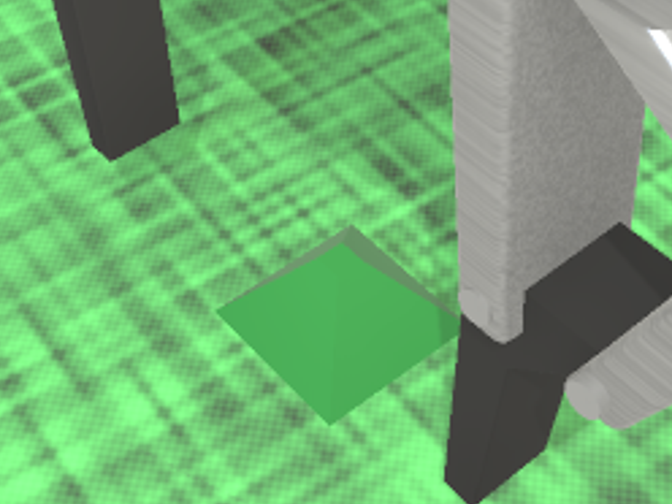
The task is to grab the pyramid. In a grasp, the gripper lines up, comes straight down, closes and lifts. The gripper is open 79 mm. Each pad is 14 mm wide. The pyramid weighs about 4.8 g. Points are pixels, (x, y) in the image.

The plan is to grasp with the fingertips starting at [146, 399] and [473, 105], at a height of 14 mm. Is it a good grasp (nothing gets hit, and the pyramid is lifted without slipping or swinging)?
No.
